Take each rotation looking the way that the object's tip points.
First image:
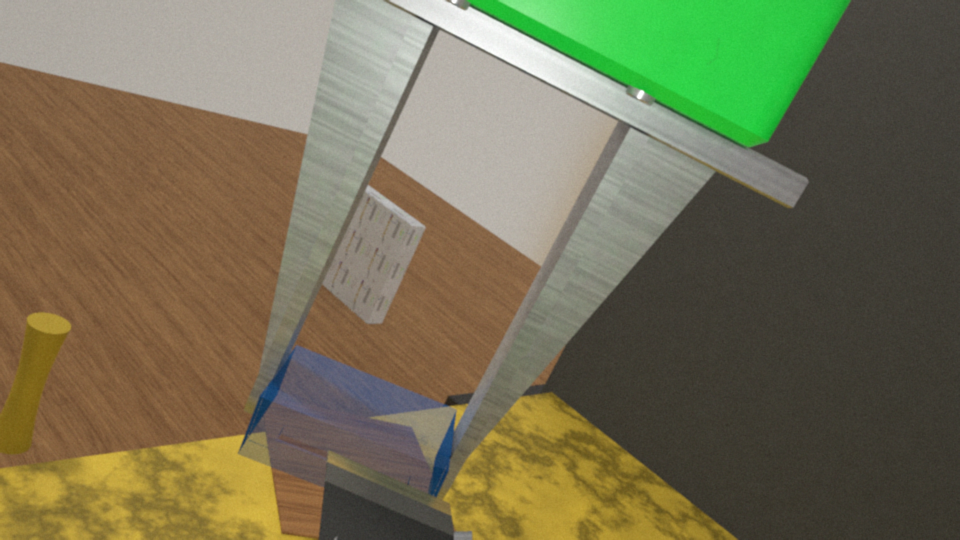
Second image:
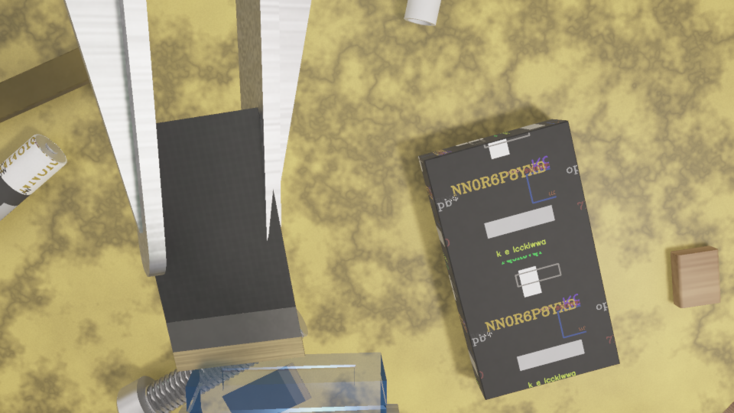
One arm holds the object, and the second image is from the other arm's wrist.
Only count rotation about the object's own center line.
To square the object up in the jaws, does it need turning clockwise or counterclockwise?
counterclockwise
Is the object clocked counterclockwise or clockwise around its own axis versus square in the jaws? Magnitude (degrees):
clockwise, 32 degrees
